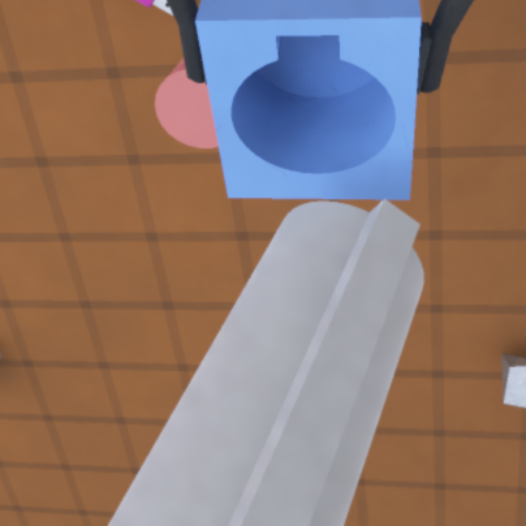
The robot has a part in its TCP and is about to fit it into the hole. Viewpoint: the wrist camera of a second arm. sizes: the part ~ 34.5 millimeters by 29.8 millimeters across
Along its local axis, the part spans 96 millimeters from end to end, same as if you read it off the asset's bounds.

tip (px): [349, 258]
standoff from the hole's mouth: 22 mm
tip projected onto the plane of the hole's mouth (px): [349, 173]
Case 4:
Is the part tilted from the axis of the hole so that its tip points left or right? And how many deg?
right, 20°
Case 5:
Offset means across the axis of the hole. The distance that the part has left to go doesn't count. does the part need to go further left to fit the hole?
yes
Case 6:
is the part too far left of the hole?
no
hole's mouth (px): [312, 118]
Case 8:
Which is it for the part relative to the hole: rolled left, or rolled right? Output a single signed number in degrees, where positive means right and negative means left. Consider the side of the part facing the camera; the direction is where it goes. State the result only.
30
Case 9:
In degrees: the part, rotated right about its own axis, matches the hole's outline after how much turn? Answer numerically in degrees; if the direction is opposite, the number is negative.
-30
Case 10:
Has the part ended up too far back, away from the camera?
Yes
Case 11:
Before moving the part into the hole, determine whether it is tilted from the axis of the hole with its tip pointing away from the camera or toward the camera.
away
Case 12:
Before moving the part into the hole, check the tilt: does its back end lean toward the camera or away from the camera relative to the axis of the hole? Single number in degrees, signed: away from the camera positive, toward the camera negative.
-5
